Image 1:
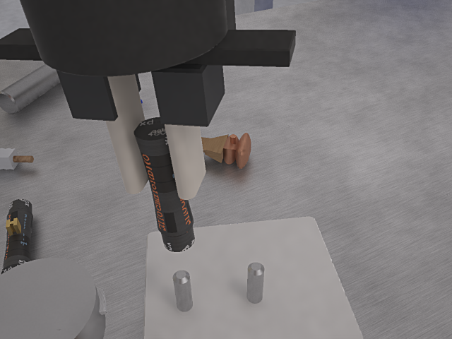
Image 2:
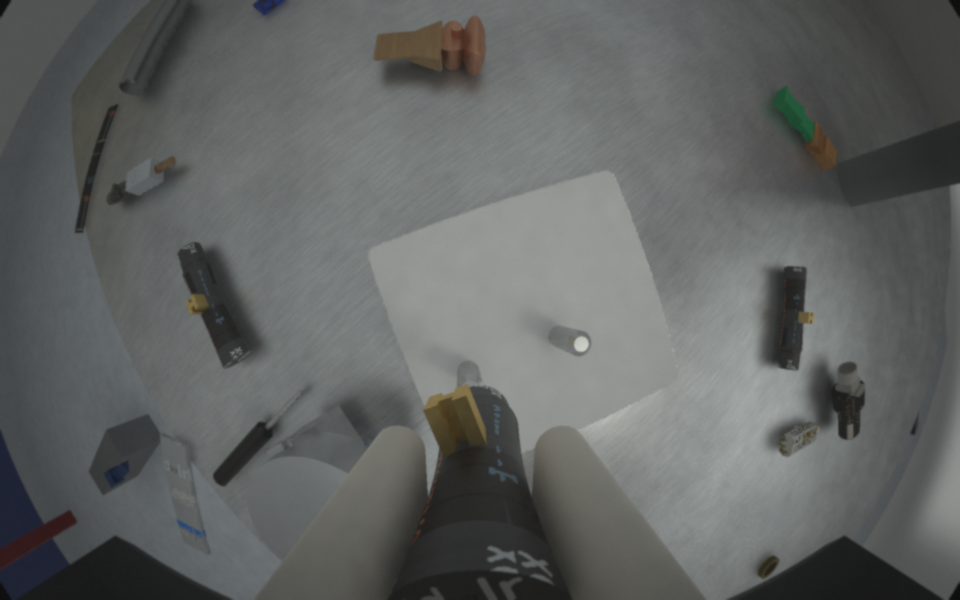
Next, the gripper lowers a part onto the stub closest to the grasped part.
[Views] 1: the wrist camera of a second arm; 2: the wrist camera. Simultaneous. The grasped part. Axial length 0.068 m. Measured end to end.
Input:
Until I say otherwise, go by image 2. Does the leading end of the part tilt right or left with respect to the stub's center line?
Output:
Right
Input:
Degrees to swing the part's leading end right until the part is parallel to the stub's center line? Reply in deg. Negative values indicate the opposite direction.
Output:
-4
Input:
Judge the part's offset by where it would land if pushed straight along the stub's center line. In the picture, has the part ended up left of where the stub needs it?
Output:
No
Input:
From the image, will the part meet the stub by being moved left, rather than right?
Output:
Yes
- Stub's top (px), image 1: [180, 274]
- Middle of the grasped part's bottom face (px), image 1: [179, 240]
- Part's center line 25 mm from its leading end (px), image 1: [171, 204]
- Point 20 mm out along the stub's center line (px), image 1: [177, 250]
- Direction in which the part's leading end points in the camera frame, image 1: [0.08, 0.79, 0.61]
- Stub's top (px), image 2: [470, 388]
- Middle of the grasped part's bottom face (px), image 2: [479, 413]
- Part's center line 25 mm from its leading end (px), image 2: [479, 453]
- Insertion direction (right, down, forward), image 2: [-0.06, 0.00, 1.00]
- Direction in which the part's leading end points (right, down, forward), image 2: [0.00, 0.00, 1.00]
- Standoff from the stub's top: 28 mm
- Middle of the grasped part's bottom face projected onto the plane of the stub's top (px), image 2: [474, 387]
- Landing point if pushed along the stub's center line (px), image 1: [183, 275]
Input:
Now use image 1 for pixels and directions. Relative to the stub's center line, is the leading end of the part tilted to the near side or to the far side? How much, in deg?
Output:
Near side, 1°
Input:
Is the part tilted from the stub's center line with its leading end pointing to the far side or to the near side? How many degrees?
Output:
Near side, 1°
